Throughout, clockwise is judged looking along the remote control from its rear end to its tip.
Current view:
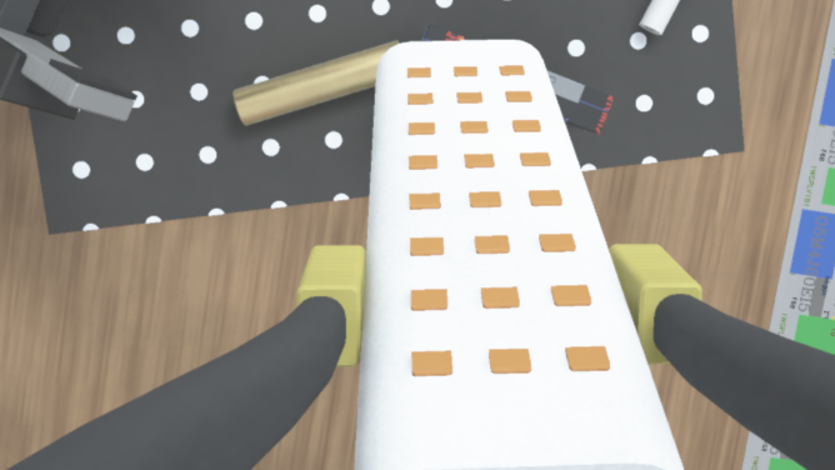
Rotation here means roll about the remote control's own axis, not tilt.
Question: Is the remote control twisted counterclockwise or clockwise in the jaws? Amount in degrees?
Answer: counterclockwise, 2 degrees

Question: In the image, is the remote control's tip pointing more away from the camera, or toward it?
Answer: away
